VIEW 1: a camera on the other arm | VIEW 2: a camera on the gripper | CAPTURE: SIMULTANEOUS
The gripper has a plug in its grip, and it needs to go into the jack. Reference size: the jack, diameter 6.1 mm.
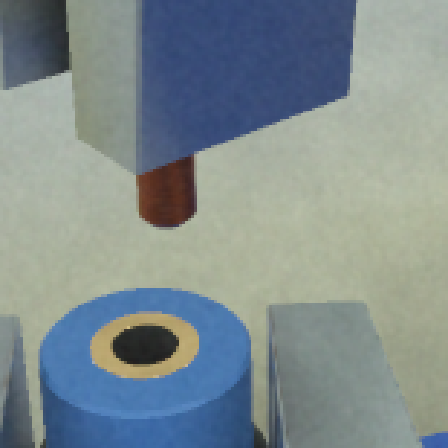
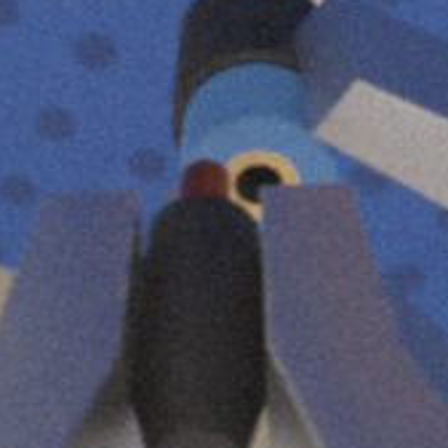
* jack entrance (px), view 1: (145,344)
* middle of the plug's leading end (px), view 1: (167,218)
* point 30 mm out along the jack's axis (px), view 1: (126,28)
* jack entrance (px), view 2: (258,184)
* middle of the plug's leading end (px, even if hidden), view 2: (206,175)
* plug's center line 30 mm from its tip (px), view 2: (199,383)
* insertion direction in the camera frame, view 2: [-0.04, -0.41, 0.91]
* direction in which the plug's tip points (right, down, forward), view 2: [-0.04, -0.41, 0.91]
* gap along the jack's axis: 8 mm
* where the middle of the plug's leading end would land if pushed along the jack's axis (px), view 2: (207,136)
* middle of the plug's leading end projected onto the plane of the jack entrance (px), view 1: (171,287)
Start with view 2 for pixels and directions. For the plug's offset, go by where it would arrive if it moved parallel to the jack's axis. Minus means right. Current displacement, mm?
6 mm
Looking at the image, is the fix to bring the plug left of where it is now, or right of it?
The fix is to bring it right.
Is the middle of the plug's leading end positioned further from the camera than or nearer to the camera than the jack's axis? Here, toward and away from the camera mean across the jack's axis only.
nearer
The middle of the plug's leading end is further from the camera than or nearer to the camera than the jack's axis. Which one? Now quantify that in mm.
nearer, 7 mm
